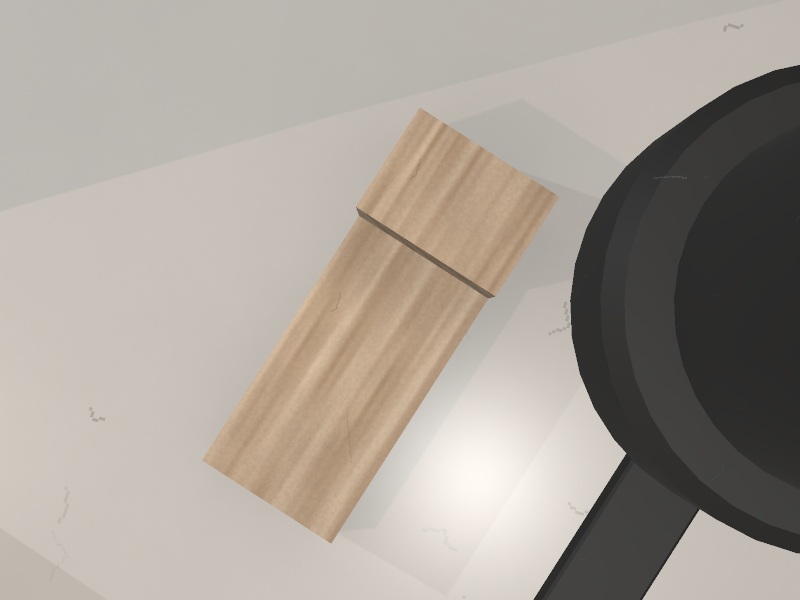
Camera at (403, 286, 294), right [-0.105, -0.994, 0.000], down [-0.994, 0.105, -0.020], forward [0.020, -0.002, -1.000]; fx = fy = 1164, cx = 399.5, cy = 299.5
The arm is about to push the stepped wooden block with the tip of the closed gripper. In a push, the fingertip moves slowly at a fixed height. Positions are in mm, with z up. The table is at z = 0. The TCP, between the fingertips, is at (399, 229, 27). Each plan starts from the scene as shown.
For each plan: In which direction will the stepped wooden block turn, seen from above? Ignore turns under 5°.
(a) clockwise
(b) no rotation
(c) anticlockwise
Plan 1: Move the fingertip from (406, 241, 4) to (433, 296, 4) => c
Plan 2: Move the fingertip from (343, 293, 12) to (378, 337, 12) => a
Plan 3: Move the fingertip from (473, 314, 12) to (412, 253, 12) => a
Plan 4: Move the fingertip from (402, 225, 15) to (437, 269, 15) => c
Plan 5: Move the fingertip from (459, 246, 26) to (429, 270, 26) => b
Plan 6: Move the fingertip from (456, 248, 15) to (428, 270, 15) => b
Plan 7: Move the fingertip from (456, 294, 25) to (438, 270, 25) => a
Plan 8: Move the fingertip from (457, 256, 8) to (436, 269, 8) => b
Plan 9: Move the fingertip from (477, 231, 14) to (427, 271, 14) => b
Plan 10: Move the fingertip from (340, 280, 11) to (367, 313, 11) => a
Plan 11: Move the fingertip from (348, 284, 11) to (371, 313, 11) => a
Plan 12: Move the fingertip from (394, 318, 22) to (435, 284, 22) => a
